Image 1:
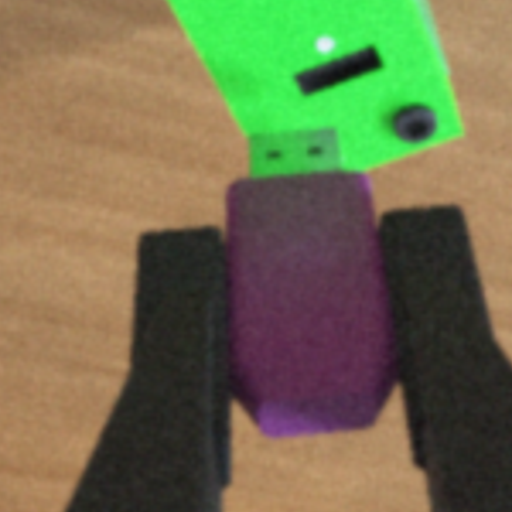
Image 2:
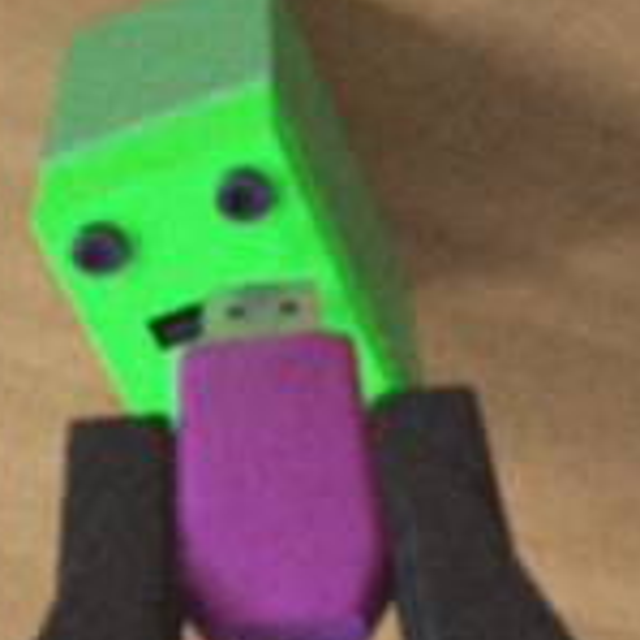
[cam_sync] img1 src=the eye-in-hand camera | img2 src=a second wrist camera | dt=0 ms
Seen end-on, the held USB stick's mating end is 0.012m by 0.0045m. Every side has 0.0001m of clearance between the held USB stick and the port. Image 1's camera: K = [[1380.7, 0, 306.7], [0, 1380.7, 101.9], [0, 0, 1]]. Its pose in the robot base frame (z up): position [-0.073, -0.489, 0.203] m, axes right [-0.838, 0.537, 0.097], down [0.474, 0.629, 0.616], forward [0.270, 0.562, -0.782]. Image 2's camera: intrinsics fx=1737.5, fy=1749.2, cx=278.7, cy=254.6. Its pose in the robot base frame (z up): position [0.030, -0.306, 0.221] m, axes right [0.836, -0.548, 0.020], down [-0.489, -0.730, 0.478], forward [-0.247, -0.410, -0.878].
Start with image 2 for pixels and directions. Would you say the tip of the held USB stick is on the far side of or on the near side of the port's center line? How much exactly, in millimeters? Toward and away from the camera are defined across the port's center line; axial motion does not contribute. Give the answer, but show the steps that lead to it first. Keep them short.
Image 2: tip at (261, 296), port at (201, 318)
Image 1: tip at (293, 142), port at (338, 71)
Let g be the gap along the axis, d the offset away from image 2's camera, and s the offset to the right in image 2
s ≈ 6.5 mm
In image 2 it looks -2.5 mm out along the axis: 0.51 g + 0.86 d - 0.03 s = -2.5
In image 1 it looks 8.2 mm out along the axis: 0.61 g - 0.78 d - 0.15 s = 8.2
Solving: g = 6.6 mm, d = -6.6 mm
Final answer: Near side, 6.6 mm

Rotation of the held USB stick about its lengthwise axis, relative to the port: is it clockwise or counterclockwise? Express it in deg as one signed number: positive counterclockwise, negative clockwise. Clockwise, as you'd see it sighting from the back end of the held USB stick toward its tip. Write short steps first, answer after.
Across its tip, its midline runs from (204, 301) to (317, 291)
Matched to the port, that would run from (209, 316) to (314, 277)
So it's rolled about 18° clockwise
Final answer: -18

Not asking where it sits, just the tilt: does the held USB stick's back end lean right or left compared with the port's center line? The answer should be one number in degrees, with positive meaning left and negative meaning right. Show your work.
Tip at (261, 296)
30 mm back along its center line: (277, 484)
If it were straight, that would be at (265, 463)
The difference has a component of 13.3 px right
At about 10.99 px/mm, that's 13.3 / 10.99 = 1.2 mm
Its back end leans asin(1.2 / 30) = 2° that way, so its tip points left
Final answer: -2

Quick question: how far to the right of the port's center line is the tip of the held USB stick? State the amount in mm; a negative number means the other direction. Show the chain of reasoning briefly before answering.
Tip at (261, 296), port at (201, 318)
Gap along the axis ≈ 6.6 mm
Pushed straight in, it lands at (260, 266)
Its miss has a component of 59.0 px right
Scale that way ≈ 9.1 px/mm
Offset = 59.0 / 9.1 = 6.5 mm
Final answer: 6.5
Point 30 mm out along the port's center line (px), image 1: (367, 223)
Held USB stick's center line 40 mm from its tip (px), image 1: (312, 351)
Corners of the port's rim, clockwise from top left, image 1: (290, 74), (374, 42), (386, 68), (303, 99)
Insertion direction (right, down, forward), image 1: [-0.10, -0.62, 0.78]
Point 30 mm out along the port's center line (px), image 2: (195, 479)
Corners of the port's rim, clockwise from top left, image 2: (142, 320), (243, 282), (260, 317), (159, 353)
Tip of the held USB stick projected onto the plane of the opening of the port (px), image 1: (289, 111)
